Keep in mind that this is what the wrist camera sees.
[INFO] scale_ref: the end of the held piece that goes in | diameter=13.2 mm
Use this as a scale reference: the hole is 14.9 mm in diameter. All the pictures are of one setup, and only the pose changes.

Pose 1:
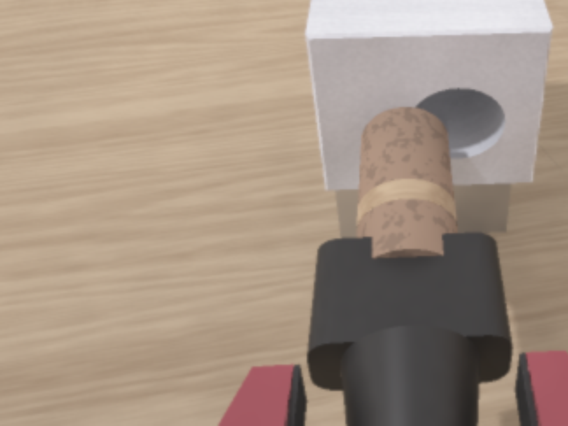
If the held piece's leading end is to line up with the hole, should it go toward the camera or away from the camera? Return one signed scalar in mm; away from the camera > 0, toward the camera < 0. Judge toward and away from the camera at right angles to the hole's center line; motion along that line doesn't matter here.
-2
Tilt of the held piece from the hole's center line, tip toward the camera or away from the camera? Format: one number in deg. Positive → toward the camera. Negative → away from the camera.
0.0
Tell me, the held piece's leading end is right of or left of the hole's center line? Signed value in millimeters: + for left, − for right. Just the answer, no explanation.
8

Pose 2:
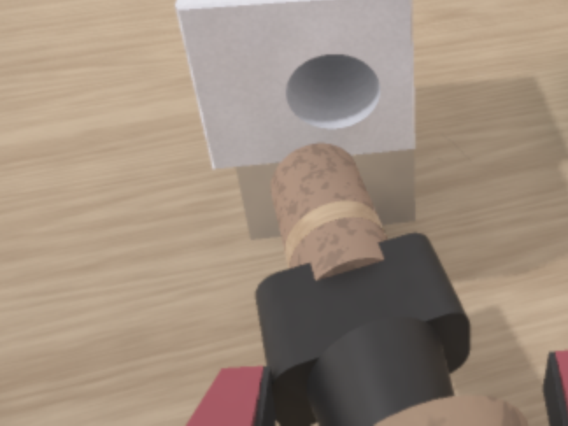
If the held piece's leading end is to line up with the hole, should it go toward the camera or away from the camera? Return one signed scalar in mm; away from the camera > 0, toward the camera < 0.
-9
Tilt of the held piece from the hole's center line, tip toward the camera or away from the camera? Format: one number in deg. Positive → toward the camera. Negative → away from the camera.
-6.4
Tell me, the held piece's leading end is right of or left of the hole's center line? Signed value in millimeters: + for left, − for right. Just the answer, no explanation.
3

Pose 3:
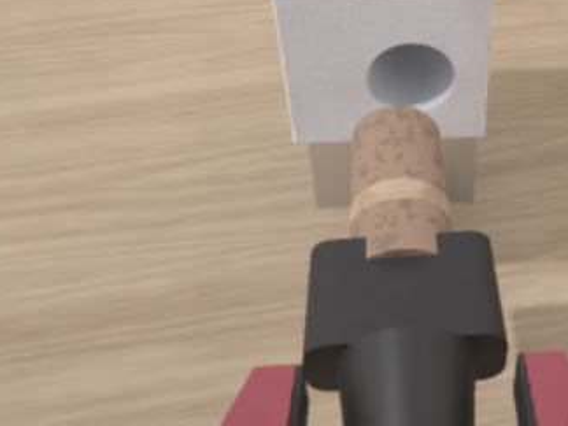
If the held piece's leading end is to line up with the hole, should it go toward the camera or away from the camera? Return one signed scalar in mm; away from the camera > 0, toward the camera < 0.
-1
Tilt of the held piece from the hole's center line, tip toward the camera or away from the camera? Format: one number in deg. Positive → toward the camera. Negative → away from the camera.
2.2
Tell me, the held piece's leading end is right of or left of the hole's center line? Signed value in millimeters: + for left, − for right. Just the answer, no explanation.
3

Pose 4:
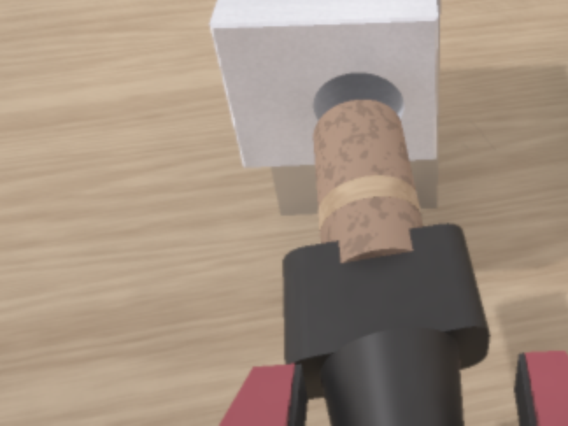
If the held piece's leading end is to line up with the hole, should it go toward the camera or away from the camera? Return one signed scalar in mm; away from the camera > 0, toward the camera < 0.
4
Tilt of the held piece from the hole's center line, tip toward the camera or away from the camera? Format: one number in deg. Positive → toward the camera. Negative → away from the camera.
1.9

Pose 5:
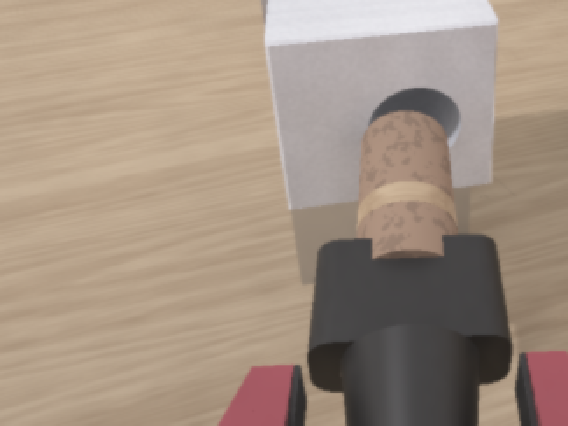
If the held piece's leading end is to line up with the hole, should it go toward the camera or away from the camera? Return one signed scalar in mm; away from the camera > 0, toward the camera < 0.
0
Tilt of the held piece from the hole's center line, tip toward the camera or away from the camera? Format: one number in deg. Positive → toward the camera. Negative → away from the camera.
4.4
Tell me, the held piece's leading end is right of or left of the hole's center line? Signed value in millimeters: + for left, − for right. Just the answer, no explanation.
2

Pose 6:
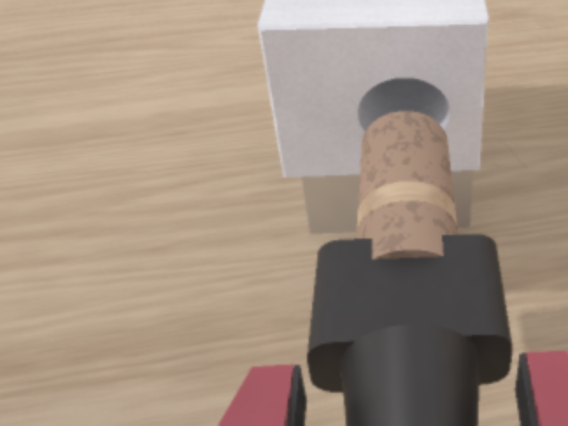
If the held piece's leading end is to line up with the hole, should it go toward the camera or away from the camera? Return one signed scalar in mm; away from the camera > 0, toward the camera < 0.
0
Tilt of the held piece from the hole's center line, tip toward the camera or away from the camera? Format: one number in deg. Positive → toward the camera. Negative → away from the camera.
0.0
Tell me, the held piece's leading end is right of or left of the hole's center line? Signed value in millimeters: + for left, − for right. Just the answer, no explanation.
0
